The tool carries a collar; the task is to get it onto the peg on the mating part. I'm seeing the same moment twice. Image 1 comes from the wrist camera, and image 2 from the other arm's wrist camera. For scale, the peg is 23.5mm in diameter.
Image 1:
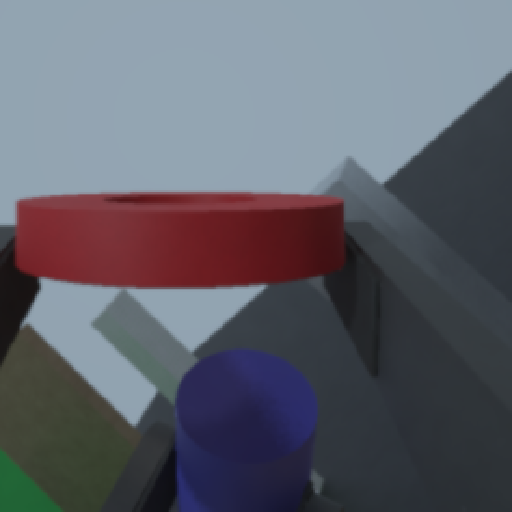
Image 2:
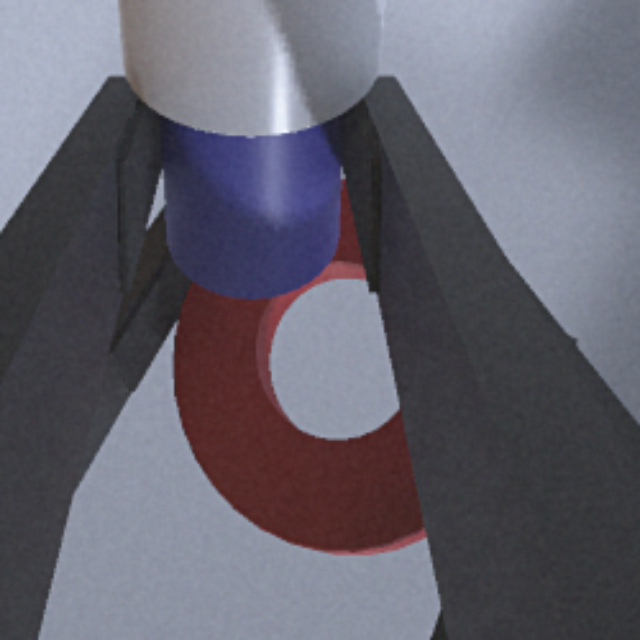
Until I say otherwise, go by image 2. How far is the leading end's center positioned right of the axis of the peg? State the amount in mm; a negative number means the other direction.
12.3
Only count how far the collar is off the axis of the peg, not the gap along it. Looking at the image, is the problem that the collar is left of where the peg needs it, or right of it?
It's right of it.
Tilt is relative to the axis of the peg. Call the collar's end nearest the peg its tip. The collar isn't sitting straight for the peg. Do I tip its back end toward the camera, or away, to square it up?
Toward
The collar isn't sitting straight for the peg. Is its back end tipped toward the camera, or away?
Away
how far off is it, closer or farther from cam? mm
farther, 1.1 mm
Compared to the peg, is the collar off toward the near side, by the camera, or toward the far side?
Toward the far side, 1.1 mm.
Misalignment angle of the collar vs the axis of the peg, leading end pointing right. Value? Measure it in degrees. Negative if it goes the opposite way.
-12.2
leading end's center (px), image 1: (180, 258)
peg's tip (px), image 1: (245, 401)
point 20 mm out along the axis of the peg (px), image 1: (248, 306)
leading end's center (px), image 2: (336, 345)
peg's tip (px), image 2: (252, 228)
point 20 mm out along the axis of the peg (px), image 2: (253, 329)
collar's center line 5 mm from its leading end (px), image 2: (341, 353)
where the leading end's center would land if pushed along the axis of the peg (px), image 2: (342, 226)
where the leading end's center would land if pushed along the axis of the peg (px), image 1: (182, 371)
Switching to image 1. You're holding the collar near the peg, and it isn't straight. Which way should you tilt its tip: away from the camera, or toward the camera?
away
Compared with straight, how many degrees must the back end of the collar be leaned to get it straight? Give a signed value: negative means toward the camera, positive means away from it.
-29.0°
